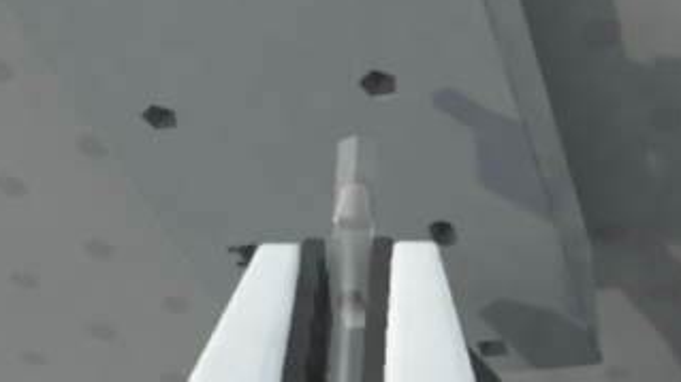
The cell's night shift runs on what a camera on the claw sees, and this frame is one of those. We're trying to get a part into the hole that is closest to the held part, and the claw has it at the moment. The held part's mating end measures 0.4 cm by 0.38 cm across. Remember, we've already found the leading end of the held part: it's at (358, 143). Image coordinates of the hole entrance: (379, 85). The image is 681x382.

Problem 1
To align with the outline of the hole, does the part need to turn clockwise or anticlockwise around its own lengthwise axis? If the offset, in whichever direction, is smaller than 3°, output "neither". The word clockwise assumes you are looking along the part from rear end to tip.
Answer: Anticlockwise
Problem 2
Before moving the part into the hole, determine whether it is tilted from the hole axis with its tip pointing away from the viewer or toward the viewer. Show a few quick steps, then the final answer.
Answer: If it were straight, the part would be seen about 52° from end-on
It's seen about 65° from end-on
Its rear end leans 65 - 52 = 13° away from the viewer, so its tip points toward the viewer
Answer: Toward
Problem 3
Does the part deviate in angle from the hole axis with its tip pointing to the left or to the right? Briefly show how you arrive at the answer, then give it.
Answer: Tip at (358, 143)
20 mm back along its center line: (347, 359)
If it were straight, that would be at (326, 336)
The difference has a component of 23.7 px to the right
At about 11.61 px/mm, that's 23.7 / 11.61 = 2.0 mm
Its rear end leans asin(2.0 / 20) = 6° that way, so its tip points to the left
Answer: Left
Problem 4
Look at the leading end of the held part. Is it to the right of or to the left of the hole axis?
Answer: Left
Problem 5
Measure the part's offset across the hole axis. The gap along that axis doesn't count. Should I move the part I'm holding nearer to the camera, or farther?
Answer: I should move it farther.
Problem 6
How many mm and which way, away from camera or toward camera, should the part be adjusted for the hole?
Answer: 3.0 mm away from the camera.
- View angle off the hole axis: 48°
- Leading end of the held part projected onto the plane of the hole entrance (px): (371, 65)
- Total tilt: 14°
